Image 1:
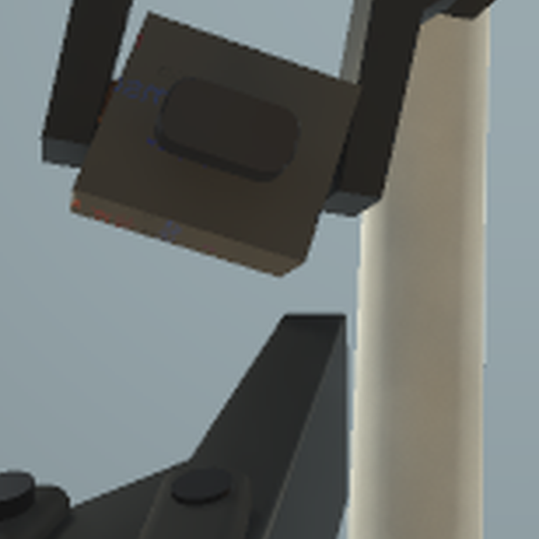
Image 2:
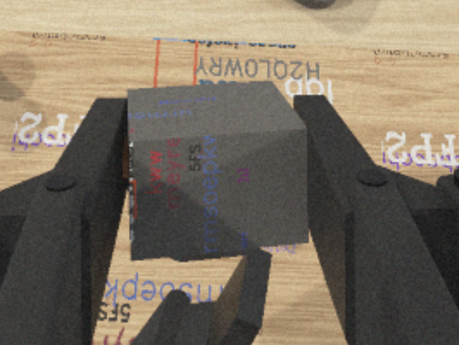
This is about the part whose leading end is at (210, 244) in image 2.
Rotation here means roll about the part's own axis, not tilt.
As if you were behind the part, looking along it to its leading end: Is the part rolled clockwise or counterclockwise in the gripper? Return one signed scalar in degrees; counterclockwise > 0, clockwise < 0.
8

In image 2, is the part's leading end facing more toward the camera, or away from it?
Away
